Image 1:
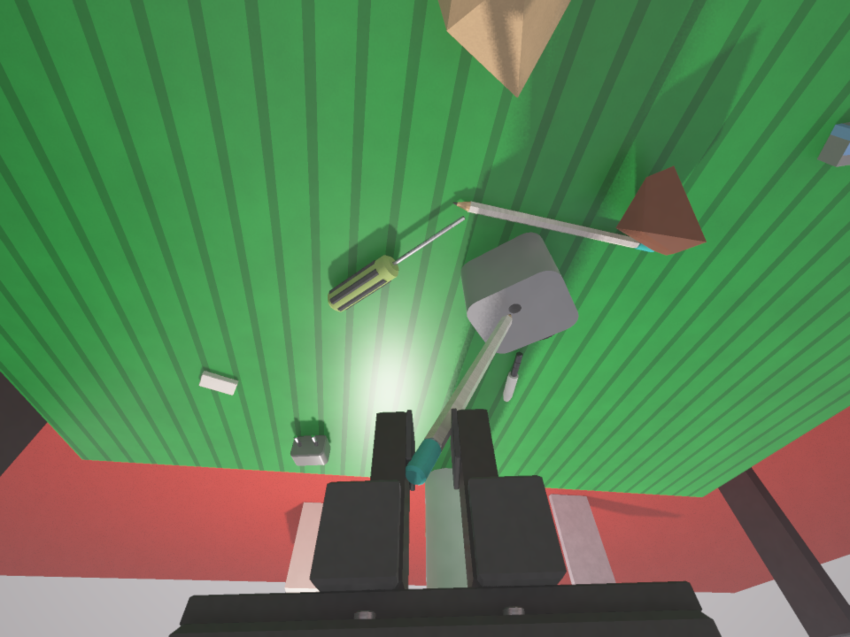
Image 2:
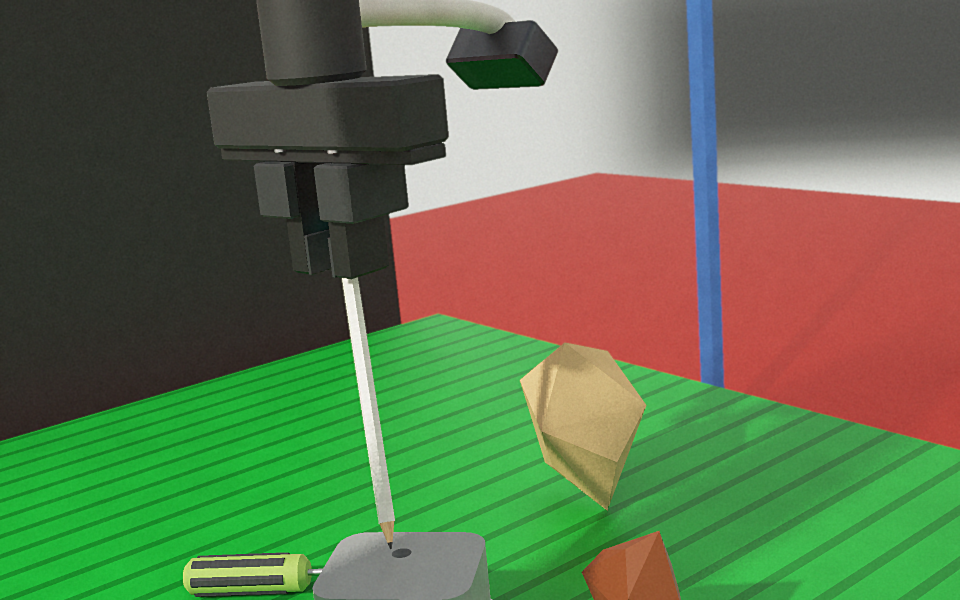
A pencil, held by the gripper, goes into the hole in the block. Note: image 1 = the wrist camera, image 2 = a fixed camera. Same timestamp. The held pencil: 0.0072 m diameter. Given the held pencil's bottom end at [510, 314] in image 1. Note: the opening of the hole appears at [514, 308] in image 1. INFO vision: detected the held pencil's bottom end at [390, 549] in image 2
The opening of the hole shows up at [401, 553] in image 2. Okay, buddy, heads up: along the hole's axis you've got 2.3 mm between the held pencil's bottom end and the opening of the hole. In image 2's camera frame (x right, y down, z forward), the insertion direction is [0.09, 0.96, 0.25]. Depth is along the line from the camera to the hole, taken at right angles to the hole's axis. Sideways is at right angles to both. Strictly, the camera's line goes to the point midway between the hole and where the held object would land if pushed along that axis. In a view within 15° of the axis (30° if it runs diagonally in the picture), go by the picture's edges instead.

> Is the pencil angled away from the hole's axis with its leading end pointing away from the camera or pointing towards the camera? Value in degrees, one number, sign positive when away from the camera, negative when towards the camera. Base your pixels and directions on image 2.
-31.1

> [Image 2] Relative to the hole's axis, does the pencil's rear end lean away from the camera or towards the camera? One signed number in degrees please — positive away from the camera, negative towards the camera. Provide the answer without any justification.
31.1

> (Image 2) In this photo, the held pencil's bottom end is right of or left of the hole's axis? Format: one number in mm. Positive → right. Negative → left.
-4.2

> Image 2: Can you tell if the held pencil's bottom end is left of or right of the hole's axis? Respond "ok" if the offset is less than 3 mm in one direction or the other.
Left

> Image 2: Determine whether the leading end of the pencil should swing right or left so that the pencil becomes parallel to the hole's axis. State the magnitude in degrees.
Left, 2.0 deg
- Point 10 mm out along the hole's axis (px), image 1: [518, 318]
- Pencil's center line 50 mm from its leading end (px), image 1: [492, 345]
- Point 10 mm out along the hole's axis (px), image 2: [399, 531]
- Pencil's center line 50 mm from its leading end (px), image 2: [373, 431]
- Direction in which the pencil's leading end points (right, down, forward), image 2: [0.17, 0.95, -0.27]
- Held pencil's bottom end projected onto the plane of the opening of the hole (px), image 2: [391, 554]
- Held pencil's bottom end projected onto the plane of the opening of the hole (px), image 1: [509, 312]

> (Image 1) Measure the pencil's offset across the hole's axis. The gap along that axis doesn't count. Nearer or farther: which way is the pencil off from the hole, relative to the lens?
Farther
